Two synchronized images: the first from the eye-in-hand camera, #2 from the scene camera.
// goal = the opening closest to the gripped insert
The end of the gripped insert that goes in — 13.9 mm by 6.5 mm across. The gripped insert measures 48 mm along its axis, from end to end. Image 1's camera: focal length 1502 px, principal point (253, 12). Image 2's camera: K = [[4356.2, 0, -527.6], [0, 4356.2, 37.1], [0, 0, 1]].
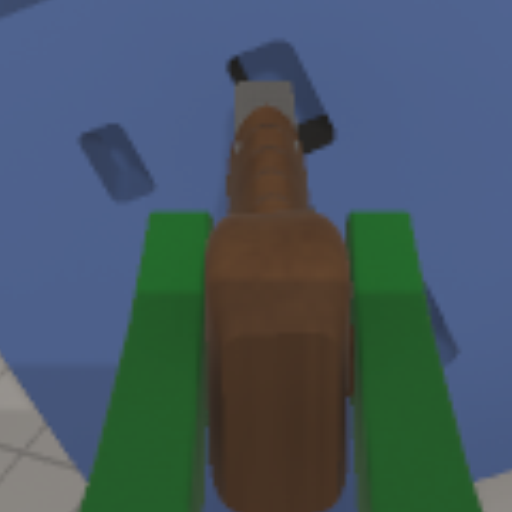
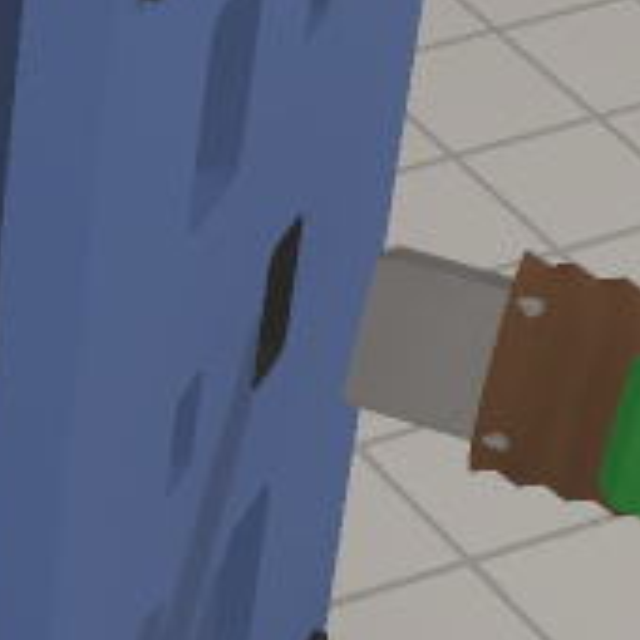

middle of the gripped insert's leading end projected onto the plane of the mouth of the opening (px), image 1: (264, 92)

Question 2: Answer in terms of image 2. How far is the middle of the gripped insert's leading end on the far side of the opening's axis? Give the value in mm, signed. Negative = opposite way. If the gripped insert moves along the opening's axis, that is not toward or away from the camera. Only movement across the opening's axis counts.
-2.3

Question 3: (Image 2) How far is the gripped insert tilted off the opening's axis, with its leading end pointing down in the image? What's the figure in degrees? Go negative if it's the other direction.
2
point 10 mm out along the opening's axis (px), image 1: (282, 147)
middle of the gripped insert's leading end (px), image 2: (367, 322)
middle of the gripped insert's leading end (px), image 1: (263, 131)

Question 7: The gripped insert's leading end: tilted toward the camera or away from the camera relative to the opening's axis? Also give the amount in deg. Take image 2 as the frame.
toward, 2 degrees
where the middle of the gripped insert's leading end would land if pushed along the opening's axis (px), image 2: (274, 292)
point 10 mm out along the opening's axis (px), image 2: (385, 337)
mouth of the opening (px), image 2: (277, 302)
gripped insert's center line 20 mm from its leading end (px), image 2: (593, 389)
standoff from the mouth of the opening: 8.6 mm
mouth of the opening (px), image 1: (281, 101)

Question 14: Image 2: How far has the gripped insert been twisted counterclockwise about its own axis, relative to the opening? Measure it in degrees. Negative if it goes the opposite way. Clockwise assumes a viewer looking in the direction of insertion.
-24
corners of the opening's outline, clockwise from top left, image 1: (221, 60), (287, 35), (340, 141), (276, 165)
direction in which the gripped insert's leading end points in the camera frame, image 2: [-0.89, -0.26, 0.38]

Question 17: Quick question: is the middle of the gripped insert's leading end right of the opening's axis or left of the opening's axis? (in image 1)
left
